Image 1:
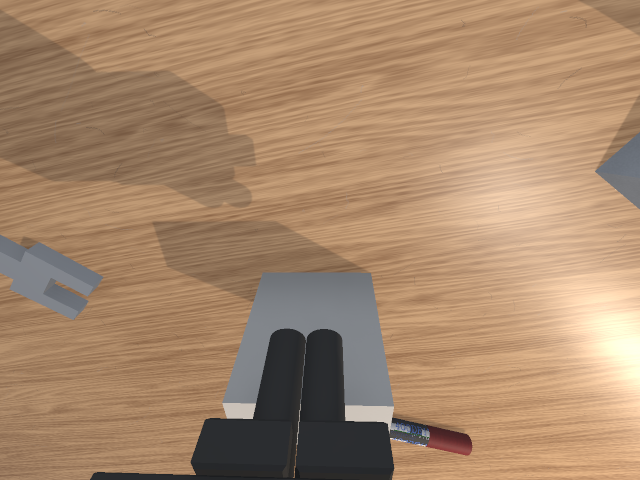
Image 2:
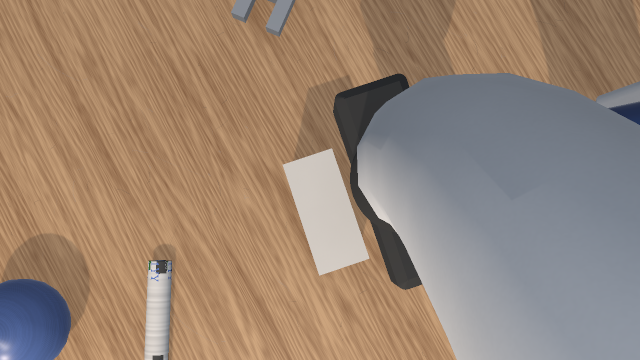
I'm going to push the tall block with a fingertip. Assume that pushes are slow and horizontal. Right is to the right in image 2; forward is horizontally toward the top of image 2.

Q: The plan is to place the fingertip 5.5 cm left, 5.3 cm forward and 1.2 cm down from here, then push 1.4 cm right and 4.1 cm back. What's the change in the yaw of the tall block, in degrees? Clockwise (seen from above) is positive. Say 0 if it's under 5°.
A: 0
